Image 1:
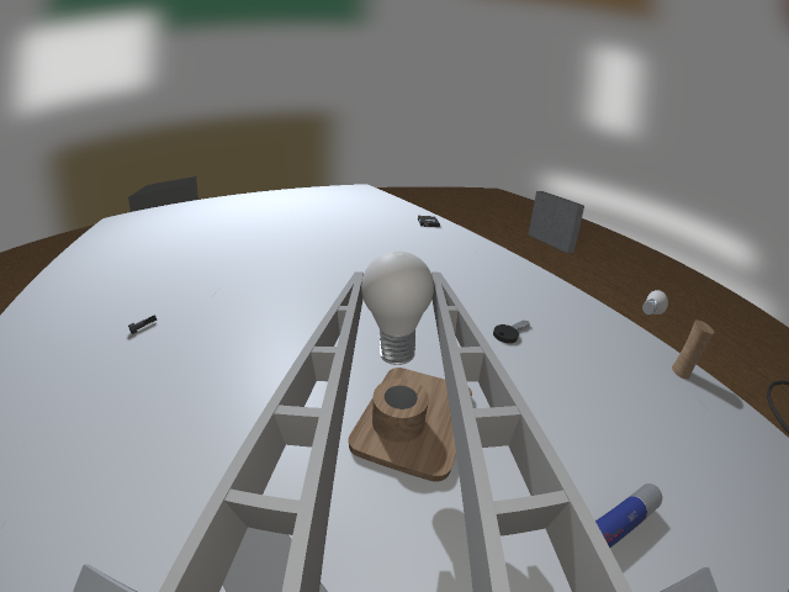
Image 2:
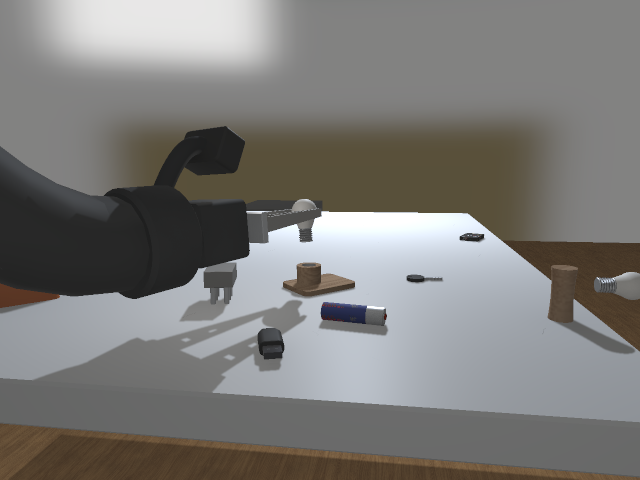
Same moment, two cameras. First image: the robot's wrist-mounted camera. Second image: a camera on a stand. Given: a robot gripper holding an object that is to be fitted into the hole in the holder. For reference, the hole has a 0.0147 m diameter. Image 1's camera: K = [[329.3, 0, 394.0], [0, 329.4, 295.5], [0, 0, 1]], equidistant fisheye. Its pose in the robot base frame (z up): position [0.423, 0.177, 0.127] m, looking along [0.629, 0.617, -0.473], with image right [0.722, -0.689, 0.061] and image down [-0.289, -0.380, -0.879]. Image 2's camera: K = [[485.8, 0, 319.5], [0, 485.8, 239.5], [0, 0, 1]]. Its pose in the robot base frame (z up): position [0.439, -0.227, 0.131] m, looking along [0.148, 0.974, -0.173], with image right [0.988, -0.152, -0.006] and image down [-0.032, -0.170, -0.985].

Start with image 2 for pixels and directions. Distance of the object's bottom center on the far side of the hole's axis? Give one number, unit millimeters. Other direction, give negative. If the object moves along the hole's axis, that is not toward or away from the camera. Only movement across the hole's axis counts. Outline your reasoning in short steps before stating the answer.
Image 2: bottom at [306, 241], hole at [308, 264]
Image 1: bottom at [397, 354], hole at [401, 397]
Let g be the gap along the axis, d the offset away from image 2's camera, and s the offset to the right in image 2
s ≈ -2.4 mm
In image 2 it looks 23.6 mm out along the axis: 0.97 g + 0.22 d = 23.6
In image 1 it looks -3.1 mm across the axis (right is positive): -0.66 d + 0.75 s = -3.1
Solving: g = 23.9 mm, d = 2.0 mm
Answer: +2.0
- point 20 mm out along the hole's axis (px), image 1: [404, 362]
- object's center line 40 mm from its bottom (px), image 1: [397, 259]
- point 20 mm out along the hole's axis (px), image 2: [308, 245]
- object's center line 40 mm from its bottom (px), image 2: [303, 201]
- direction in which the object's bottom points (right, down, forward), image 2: [0.06, 0.99, 0.14]
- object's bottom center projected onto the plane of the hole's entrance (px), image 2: [306, 264]
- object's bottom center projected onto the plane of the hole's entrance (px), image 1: [393, 396]
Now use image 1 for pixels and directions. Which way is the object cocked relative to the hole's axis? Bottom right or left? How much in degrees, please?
right, 4°
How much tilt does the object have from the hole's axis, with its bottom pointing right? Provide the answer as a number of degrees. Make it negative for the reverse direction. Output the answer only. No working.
+4
